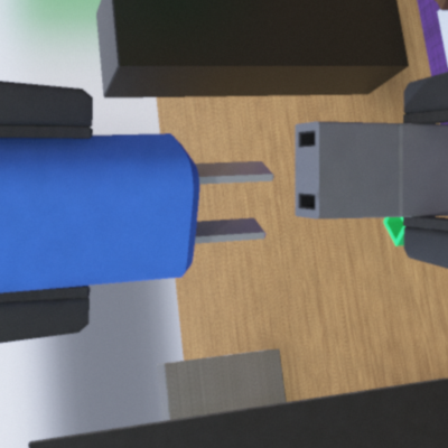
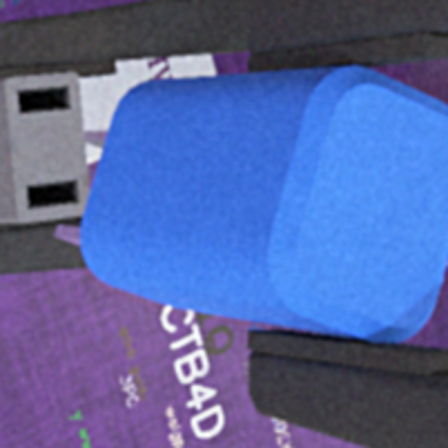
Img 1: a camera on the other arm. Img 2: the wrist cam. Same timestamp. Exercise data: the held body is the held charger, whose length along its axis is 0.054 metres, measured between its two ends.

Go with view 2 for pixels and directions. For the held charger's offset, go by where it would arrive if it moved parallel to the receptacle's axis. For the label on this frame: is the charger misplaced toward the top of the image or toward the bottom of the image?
Bottom
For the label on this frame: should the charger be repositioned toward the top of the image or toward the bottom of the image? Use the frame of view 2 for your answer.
Top
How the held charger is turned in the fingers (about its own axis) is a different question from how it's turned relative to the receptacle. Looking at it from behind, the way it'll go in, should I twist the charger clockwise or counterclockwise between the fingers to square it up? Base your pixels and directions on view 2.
counterclockwise
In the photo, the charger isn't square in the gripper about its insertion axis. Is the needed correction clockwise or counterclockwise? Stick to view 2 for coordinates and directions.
Counterclockwise
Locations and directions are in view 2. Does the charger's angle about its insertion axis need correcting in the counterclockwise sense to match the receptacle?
Yes.
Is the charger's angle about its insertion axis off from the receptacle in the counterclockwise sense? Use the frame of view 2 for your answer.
No.
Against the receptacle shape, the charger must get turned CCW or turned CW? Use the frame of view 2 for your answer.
CCW
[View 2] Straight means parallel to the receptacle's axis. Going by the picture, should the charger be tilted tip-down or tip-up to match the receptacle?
tip-down
